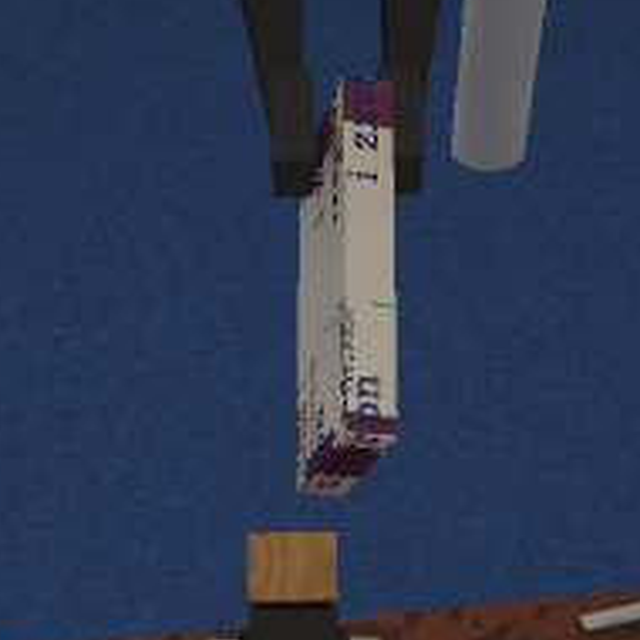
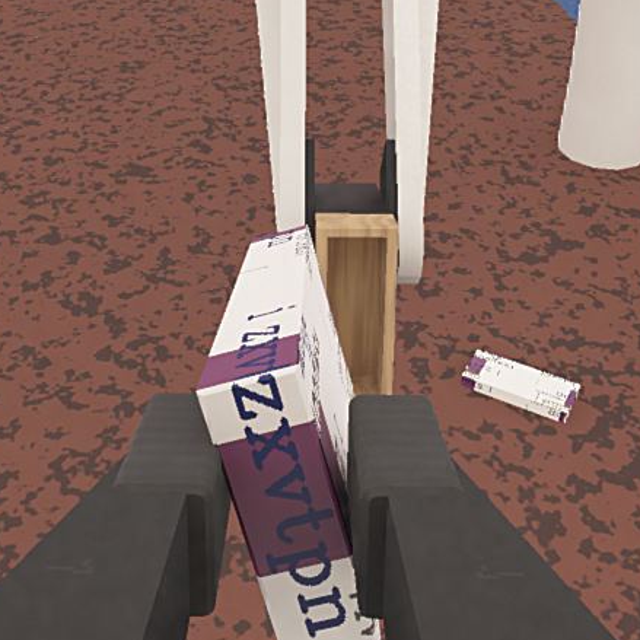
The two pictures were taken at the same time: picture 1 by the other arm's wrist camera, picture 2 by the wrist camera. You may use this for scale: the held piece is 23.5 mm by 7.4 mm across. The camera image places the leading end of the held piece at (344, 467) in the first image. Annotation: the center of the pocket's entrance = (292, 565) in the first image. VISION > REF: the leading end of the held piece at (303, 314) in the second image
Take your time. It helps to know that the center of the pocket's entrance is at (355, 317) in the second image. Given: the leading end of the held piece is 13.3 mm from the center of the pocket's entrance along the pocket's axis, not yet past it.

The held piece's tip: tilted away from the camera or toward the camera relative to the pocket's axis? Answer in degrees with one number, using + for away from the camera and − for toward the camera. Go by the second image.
1.4

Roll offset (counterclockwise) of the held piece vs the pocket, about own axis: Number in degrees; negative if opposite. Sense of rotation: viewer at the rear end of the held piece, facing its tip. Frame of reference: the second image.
16.1

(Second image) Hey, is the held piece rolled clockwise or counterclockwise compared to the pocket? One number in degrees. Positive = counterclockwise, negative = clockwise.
16.1

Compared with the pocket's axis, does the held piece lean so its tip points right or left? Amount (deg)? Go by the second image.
Right, 0.9 degrees

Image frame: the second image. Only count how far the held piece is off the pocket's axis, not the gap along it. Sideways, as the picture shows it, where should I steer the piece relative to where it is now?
Further right

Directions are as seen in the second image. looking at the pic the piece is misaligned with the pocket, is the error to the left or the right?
to the left

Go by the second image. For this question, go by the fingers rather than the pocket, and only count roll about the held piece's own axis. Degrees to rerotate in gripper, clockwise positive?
+16.0°

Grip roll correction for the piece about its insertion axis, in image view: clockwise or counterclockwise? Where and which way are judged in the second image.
clockwise

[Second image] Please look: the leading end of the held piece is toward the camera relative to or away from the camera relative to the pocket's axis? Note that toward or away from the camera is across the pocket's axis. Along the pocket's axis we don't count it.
Toward

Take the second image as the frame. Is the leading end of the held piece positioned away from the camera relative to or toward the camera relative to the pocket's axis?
Toward
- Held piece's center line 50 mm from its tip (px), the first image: (343, 163)
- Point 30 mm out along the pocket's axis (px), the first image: (290, 378)
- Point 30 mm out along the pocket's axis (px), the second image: (370, 393)
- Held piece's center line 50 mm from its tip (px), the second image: (294, 486)
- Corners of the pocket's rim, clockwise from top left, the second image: (327, 236), (387, 237), (381, 394), (324, 394)
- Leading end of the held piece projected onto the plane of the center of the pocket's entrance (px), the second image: (303, 288)
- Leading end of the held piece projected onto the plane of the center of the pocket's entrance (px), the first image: (347, 553)
